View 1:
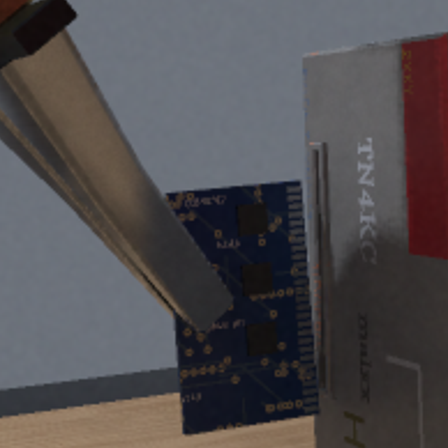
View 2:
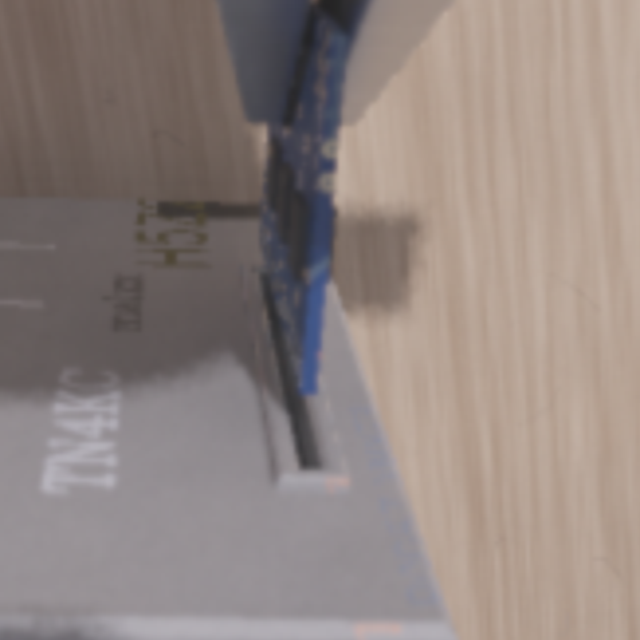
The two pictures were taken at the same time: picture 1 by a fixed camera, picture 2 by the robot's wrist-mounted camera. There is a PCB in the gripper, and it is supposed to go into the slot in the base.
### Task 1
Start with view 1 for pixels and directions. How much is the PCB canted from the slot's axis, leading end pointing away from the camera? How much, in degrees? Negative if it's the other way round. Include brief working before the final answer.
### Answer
If it were straight, the PCB would be seen about 64° from end-on
It's seen about 65° from end-on
Its rear end leans 65 - 64 = 1° farther from the camera, so its leading end points closer to the camera
=> -1

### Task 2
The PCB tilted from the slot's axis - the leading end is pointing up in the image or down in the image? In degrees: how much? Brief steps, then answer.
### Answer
Leading end at x=309, y=296
30 mm back along its center line: x=191, y=311
If it were straight, that would be at x=192, y=305
The difference has a component of 6.5 px down in the image
At about 4.39 px/mm, that's 6.5 / 4.39 = 1.5 mm
Its rear end leans asin(1.5 / 30) = 3° that way, so its leading end points up in the image
=> Up, 3 degrees

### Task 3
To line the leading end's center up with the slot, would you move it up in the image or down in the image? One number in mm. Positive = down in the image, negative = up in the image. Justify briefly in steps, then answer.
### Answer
Leading end at x=309, y=296, slot at x=318, y=269
Gap along the axis ≈ 2.7 mm
Pushed straight in, it lands at x=319, y=295
Its miss has a component of 26.4 px down in the image
Scale that way ≈ 4.23 px/mm
Offset = 26.4 / 4.23 = 6.2 mm
=> -6.2

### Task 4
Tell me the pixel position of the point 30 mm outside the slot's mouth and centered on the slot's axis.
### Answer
x=202, y=277

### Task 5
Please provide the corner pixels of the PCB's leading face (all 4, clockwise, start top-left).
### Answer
x=299, y=183, x=301, y=183, x=319, y=410, x=316, y=409

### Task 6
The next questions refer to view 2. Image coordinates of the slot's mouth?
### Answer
x=285, y=350

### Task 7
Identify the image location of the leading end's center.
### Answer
x=283, y=307

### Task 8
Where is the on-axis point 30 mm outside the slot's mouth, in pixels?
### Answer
x=303, y=80

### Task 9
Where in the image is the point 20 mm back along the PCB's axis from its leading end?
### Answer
x=296, y=133

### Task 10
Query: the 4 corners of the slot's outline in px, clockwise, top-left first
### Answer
x=258, y=267, x=275, y=268, x=324, y=466, x=299, y=465

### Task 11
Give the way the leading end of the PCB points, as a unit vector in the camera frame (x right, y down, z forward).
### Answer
[-0.05, 0.94, 0.33]

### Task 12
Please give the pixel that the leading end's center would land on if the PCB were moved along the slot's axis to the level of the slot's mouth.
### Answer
x=281, y=329

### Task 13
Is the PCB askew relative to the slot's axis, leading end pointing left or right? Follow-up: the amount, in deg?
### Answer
Left, 1 degree
